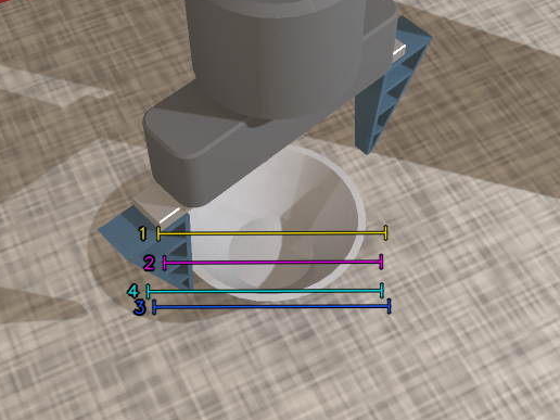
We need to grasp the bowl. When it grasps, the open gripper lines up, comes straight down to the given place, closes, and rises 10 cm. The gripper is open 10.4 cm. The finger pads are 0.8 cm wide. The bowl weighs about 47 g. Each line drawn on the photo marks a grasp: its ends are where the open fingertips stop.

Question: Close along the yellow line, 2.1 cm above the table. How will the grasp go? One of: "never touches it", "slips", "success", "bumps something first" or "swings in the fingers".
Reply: success
